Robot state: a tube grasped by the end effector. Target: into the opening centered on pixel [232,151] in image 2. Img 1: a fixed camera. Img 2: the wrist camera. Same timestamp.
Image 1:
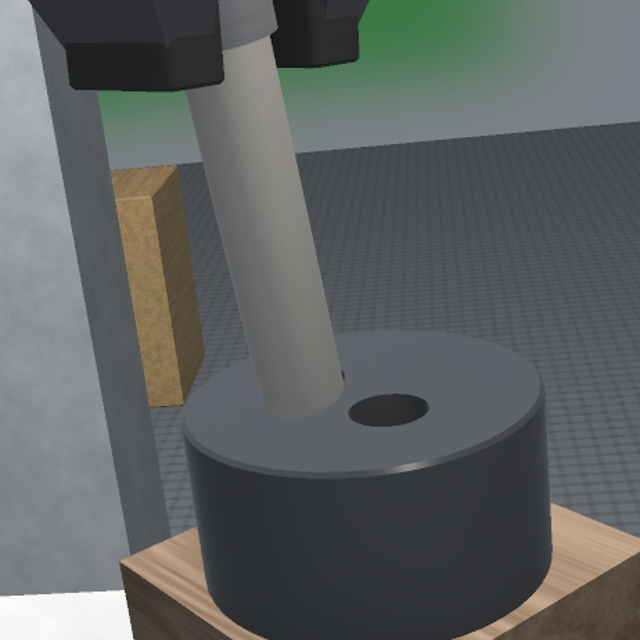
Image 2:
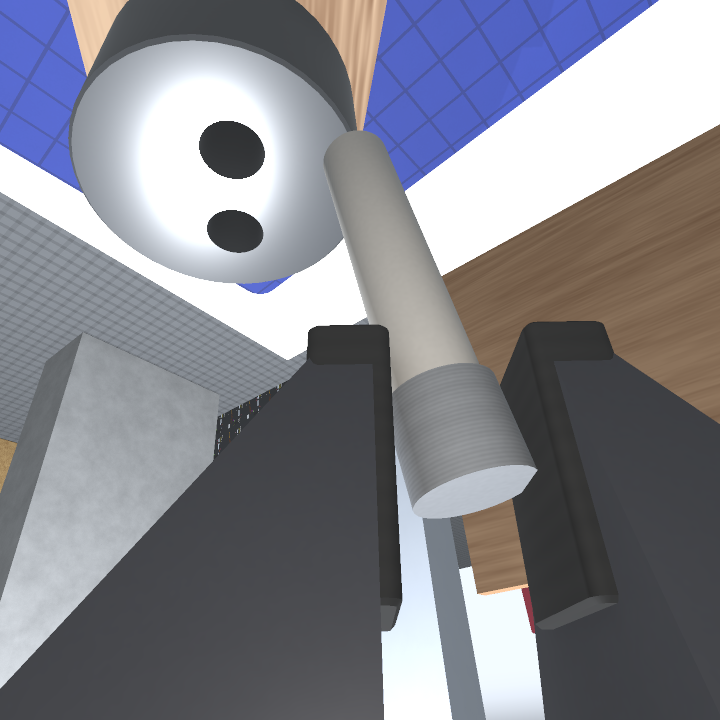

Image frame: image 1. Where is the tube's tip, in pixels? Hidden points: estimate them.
[304, 398]

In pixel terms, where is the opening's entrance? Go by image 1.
[388, 409]

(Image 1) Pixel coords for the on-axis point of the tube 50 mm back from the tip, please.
[224, 49]

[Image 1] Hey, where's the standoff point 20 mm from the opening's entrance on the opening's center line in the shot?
[377, 290]

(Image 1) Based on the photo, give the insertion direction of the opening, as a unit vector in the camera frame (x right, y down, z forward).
[0.11, 0.93, 0.34]

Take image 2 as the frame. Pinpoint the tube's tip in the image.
[354, 158]

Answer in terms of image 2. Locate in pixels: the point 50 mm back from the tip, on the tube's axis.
[437, 387]

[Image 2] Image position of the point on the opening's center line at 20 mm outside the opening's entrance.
[224, 216]

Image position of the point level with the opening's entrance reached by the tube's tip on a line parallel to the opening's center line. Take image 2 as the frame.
[349, 121]

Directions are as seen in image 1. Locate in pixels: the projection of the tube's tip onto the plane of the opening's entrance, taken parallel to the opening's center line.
[313, 476]

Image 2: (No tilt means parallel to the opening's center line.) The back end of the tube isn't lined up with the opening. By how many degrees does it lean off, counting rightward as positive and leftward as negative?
+7.8°

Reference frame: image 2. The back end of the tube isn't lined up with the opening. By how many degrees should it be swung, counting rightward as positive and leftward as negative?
-7.8°

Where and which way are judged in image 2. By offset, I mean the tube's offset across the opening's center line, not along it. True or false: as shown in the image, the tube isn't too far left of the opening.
True

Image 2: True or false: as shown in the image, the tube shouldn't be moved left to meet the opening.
False

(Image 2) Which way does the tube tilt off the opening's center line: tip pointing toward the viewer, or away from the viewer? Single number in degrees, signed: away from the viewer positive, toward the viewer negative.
1.2

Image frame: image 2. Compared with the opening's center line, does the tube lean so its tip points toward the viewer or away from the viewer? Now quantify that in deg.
Away, 1.2 degrees

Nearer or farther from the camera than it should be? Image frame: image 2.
nearer

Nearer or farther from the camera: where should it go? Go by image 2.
farther

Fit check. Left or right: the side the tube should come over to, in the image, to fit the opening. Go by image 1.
Right

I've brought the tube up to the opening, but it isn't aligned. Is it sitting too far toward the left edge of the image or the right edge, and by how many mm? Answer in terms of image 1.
The left edge, 12.3 mm
